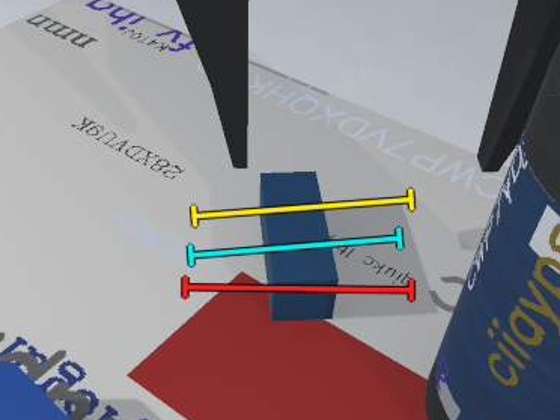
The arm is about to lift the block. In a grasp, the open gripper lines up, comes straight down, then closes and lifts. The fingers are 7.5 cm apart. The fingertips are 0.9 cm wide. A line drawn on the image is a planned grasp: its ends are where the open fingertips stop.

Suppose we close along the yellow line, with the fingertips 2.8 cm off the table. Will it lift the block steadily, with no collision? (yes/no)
no
